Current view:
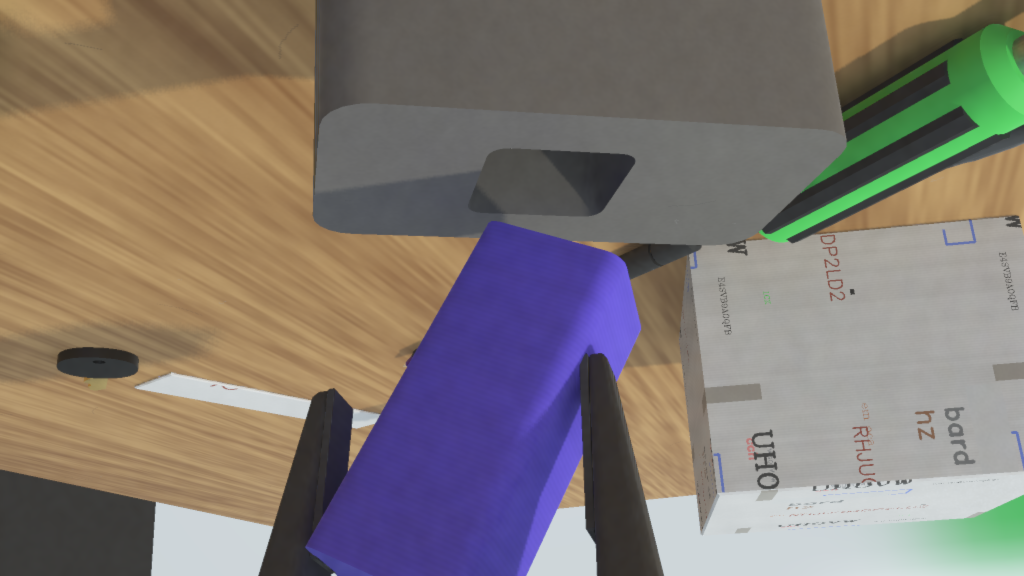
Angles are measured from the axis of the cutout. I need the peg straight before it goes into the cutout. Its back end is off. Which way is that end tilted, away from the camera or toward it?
Toward the camera.
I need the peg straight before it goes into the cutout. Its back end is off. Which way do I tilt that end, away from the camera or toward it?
Away from the camera.
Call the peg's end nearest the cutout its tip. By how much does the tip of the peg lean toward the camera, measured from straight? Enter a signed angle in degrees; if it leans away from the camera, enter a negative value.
-9°
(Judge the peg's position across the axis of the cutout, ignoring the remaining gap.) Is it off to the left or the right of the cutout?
right
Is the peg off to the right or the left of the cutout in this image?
The right
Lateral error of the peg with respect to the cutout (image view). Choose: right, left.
Right
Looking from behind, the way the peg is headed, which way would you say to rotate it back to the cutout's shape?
Clockwise.
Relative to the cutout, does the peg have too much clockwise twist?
No.
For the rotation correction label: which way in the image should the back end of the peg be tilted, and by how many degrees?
Right, 28°
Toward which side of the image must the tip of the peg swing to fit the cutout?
Left
